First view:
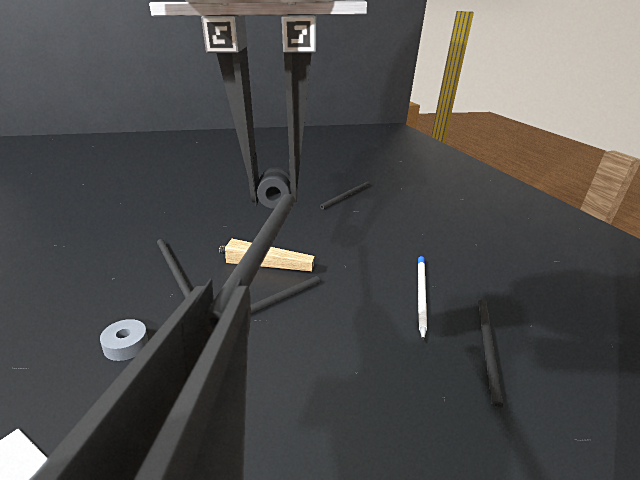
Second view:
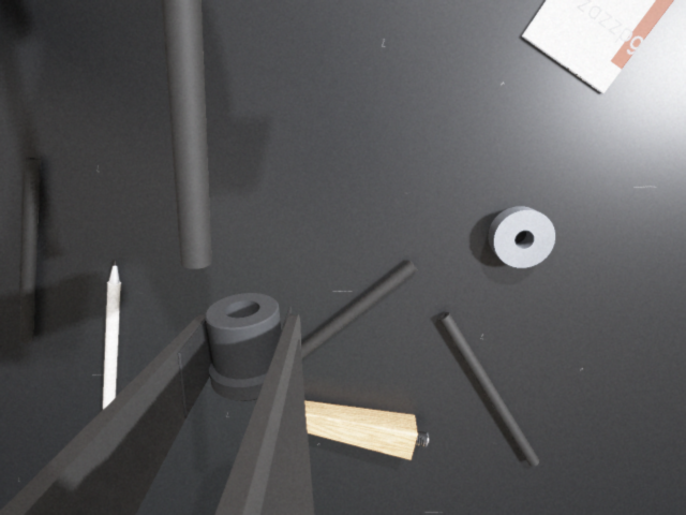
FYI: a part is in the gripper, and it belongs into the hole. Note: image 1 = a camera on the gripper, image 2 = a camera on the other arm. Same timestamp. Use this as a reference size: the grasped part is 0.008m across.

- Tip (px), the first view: [288, 200]
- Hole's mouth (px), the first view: [273, 193]
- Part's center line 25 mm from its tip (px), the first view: [280, 213]
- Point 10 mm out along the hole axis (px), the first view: [271, 198]
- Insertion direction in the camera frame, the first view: [-0.02, -0.40, 0.91]
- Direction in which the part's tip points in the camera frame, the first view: [0.10, -0.38, 0.92]
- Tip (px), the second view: [196, 262]
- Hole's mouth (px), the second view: [242, 309]
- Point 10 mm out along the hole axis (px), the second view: [237, 277]
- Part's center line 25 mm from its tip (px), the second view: [191, 170]
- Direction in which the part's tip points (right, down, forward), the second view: [-0.09, 0.91, 0.41]
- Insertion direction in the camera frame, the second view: [0.03, 0.92, 0.38]
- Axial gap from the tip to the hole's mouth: 15.0 mm
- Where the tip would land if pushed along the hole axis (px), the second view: [204, 310]
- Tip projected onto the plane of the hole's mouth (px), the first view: [289, 192]
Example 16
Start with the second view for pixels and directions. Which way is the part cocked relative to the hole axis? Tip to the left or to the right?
Left
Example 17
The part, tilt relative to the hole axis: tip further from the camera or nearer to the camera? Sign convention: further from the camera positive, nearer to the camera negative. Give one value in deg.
3.7
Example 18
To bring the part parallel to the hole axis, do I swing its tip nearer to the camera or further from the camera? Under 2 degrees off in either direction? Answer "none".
Nearer
